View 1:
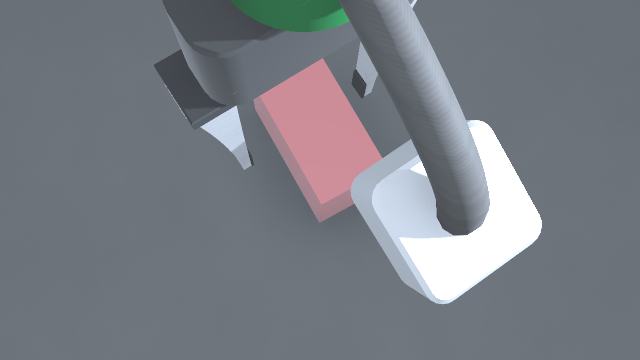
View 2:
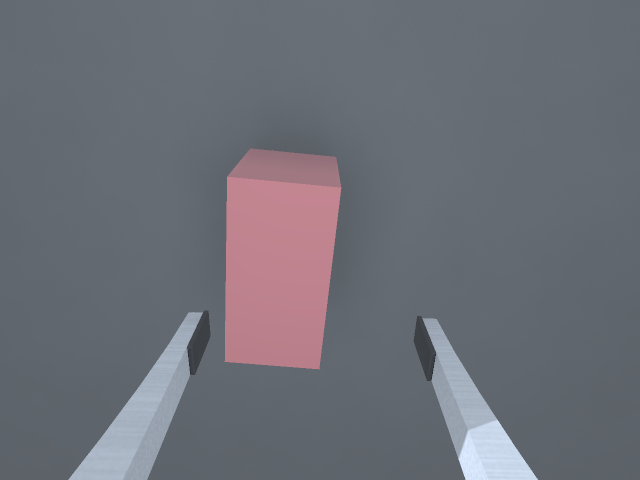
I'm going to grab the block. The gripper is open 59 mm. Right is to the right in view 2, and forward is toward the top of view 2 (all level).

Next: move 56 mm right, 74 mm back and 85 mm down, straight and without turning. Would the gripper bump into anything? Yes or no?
Yes

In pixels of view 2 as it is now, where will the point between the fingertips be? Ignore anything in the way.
(418, 350)
